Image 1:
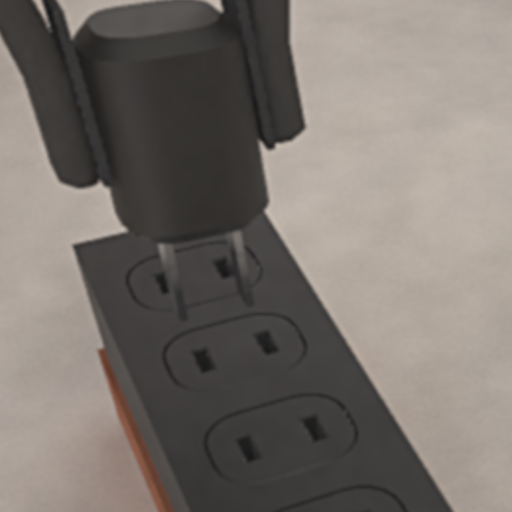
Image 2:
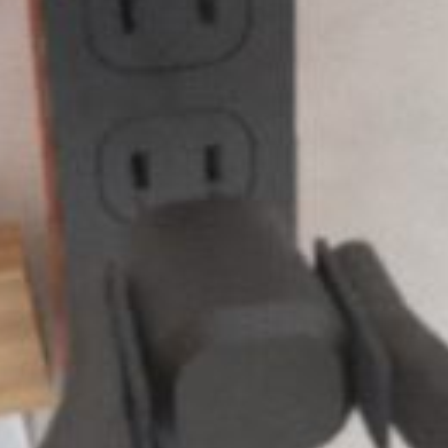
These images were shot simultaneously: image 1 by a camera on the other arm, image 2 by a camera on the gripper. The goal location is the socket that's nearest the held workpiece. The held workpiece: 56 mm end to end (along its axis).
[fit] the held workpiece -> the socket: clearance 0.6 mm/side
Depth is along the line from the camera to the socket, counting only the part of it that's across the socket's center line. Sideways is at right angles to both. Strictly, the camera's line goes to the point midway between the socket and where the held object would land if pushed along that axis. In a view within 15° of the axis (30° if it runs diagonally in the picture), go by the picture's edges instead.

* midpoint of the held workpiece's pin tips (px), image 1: (213,307)
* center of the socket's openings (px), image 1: (235,351)
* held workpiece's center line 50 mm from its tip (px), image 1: (160,50)
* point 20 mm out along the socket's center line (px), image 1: (215,267)
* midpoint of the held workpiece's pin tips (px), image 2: (174,207)
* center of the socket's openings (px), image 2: (176,168)
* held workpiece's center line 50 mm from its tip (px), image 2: (248,375)
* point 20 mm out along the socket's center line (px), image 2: (195,231)
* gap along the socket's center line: 0.012 m
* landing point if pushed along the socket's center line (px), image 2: (164,171)
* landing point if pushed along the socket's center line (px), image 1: (225,354)
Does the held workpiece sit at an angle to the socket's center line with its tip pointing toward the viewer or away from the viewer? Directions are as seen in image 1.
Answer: toward
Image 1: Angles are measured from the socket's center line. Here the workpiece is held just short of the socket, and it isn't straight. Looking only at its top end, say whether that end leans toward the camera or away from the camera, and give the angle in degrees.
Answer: Away from the camera, 6°
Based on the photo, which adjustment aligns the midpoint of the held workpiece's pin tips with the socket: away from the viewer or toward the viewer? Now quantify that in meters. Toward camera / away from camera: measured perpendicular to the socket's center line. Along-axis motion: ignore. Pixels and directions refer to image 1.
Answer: away, 0.001 m
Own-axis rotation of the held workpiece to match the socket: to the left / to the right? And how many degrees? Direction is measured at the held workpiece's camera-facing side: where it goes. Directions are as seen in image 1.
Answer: 0 deg
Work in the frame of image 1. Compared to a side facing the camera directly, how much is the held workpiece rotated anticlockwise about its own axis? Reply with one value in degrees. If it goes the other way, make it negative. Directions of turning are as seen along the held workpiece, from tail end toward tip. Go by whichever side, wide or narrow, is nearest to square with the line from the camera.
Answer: 10
